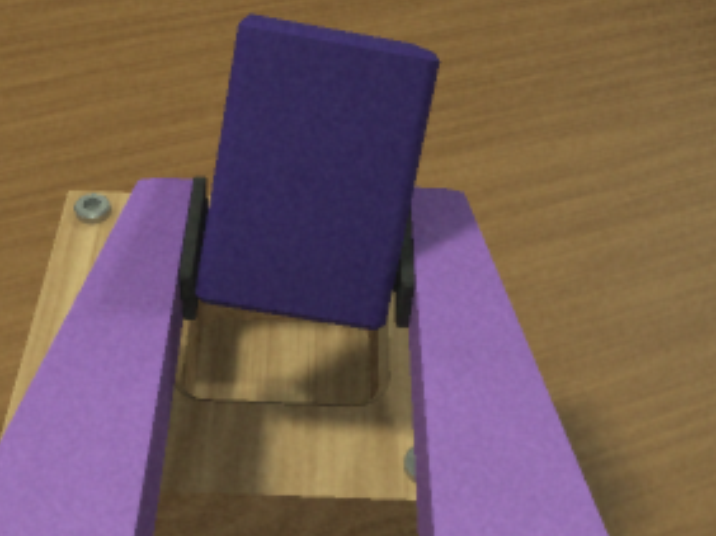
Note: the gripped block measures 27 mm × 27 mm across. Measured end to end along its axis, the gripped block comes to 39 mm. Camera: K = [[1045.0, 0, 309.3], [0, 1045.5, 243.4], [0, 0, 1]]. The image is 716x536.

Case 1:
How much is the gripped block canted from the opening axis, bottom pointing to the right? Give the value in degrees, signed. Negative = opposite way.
-9

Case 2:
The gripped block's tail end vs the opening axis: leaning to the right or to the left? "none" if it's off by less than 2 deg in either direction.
right

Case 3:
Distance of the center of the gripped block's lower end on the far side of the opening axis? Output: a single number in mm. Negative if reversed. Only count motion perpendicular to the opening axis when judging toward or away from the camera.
-7.8

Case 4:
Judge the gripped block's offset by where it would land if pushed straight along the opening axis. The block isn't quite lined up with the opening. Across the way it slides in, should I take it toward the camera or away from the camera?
away

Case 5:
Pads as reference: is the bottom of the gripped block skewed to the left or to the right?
left

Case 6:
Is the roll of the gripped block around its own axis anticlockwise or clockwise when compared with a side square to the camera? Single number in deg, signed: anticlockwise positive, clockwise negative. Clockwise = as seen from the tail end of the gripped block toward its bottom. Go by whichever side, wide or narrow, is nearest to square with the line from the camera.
4

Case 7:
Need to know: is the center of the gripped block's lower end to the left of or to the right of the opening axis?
right

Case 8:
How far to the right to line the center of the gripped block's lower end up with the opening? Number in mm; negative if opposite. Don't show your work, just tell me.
-0.8

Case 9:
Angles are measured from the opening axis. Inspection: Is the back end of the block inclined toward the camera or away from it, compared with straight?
The back end is inclined 32° away from the camera.

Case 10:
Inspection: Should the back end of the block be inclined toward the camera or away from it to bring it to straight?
The back end should be inclined 32° toward the camera.
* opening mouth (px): (283, 318)
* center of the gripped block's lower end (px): (288, 291)
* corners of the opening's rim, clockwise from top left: (198, 246), (376, 253), (380, 399), (177, 391)
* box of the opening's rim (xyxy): [177, 246, 380, 399]
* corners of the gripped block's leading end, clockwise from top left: (210, 256), (363, 282), (378, 331), (200, 302)
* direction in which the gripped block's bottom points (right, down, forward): [-0.18, 0.96, 0.23]
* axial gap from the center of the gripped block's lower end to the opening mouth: 15.3 mm
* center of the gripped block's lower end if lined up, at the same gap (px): (284, 254)
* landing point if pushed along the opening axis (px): (287, 355)
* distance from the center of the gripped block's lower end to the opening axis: 7.8 mm
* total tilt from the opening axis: 33 deg
